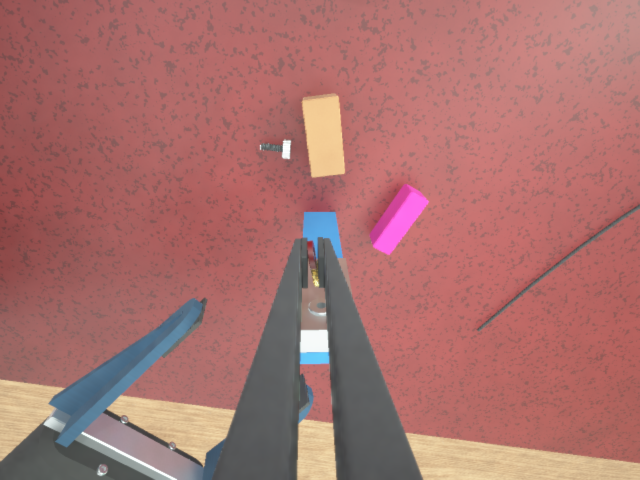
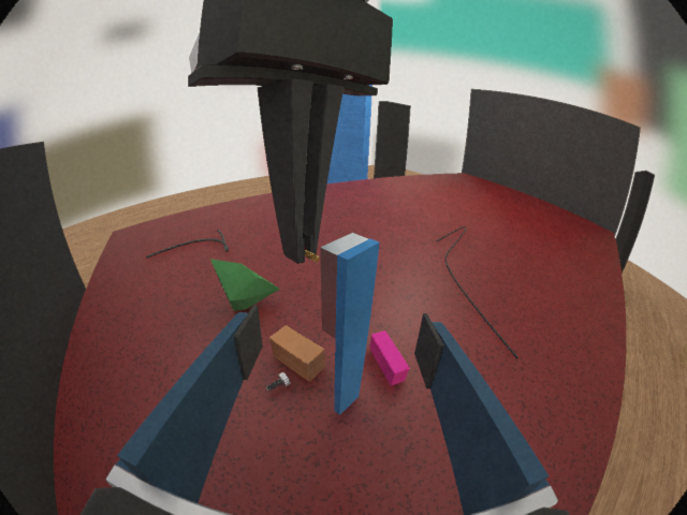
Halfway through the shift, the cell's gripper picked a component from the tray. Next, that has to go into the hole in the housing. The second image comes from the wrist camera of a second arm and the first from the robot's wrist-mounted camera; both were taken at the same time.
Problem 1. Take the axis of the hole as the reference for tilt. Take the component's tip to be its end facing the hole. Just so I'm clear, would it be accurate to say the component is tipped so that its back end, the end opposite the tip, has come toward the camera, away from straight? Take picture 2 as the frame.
Yes
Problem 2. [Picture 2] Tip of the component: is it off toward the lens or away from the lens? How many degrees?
Away from the lens, 11.7°
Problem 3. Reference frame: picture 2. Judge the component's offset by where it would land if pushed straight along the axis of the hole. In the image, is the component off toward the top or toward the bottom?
Bottom
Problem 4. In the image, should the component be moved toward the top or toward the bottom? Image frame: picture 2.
Top
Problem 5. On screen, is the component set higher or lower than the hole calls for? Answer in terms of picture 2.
lower
